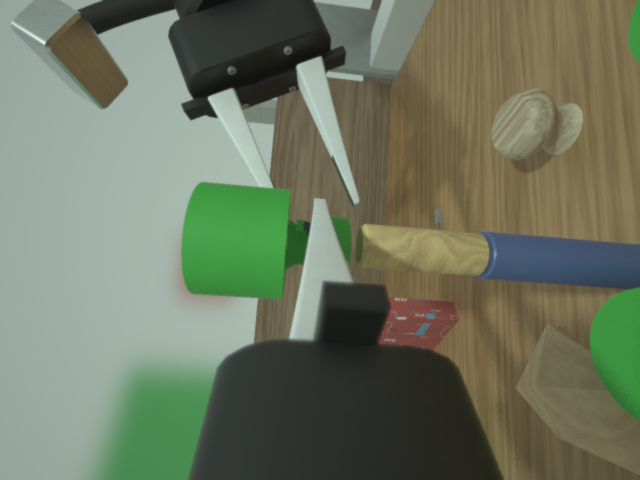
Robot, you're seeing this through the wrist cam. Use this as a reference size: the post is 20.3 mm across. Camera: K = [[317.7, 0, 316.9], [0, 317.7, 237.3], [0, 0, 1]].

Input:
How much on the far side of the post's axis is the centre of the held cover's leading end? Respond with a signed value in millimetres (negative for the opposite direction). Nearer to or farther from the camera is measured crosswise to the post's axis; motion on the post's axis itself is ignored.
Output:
2.0

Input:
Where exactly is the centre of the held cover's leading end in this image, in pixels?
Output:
(345, 248)

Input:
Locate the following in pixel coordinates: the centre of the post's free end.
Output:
(359, 245)

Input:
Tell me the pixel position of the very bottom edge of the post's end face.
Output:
(357, 263)

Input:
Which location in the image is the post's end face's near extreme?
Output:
(362, 245)

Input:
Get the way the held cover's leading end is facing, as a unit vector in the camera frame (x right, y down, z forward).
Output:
[0.99, 0.08, 0.08]

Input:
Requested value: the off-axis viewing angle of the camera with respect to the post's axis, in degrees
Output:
78°

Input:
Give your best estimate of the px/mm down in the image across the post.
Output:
2.2

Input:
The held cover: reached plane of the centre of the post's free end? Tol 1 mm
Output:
no

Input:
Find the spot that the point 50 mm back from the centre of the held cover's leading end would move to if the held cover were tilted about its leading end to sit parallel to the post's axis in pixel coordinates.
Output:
(236, 240)

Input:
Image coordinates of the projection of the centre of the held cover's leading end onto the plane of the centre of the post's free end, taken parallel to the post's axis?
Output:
(357, 249)
